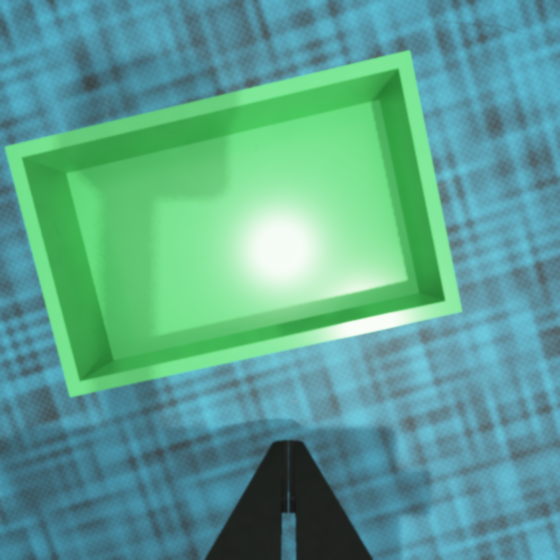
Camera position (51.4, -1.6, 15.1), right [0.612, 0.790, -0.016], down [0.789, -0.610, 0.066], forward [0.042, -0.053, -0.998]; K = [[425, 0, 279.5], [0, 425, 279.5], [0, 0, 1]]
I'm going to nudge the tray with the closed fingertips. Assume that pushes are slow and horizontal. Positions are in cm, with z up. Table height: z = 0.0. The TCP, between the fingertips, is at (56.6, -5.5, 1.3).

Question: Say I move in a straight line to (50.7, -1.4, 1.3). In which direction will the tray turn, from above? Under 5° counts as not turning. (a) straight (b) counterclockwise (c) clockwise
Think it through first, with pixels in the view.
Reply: The push goes from (288, 446) to (275, 230).
In the view, it goes mostly up.
The center of mass is at (241, 232).
The push's line passes right of the center of mass.
Pushing up, right of the center of mass, turns it counterclockwise.
Answer: b

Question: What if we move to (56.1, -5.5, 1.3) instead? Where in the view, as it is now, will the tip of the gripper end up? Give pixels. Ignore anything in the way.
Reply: (279, 435)

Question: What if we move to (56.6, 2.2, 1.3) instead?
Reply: (474, 307)
